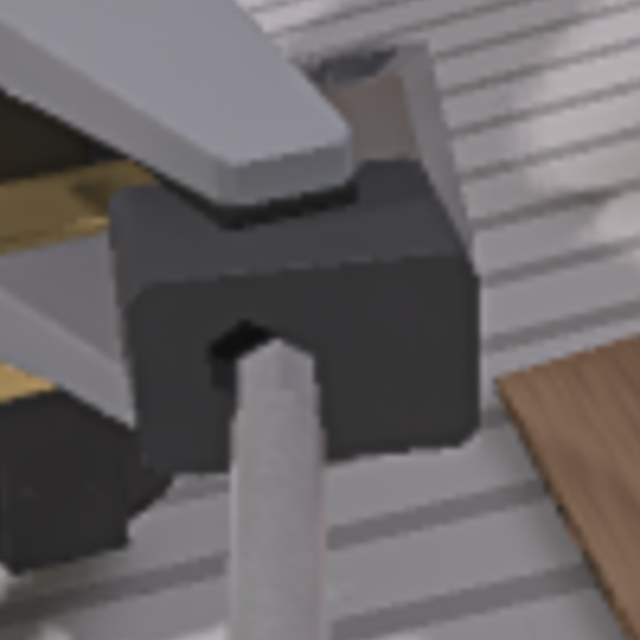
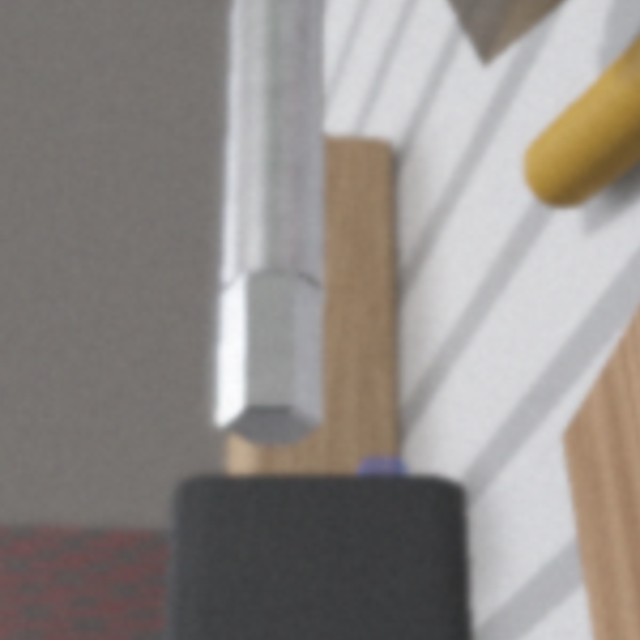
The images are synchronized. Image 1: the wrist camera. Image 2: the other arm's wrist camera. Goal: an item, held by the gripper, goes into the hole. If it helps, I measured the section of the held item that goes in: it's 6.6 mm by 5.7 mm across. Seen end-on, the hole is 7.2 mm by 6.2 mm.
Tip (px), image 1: (277, 378)
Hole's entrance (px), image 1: (247, 362)
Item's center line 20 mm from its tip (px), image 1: (277, 489)
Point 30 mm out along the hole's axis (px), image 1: (293, 522)
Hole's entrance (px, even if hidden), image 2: (304, 548)
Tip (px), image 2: (271, 429)
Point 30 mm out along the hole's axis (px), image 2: (309, 165)
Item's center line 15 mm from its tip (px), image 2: (275, 228)
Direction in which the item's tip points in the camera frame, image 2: [0.00, 0.90, -0.43]
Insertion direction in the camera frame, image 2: [0.00, 0.84, -0.54]
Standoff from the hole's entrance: 9.3 mm
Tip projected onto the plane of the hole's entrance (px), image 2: (267, 559)
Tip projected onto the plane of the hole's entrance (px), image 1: (263, 333)
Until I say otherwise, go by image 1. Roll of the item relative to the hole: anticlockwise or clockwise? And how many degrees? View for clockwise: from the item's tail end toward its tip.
3 deg clockwise
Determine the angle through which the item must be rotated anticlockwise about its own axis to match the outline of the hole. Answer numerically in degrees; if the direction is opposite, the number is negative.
3
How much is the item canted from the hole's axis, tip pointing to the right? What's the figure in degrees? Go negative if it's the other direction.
7
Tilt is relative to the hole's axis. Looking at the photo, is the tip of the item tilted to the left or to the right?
To the right.
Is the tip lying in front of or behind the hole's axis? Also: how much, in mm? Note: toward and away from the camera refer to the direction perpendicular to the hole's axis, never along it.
1.9 mm in front
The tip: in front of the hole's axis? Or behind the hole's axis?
In front
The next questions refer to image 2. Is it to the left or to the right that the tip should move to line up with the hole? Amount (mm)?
2.2 mm right
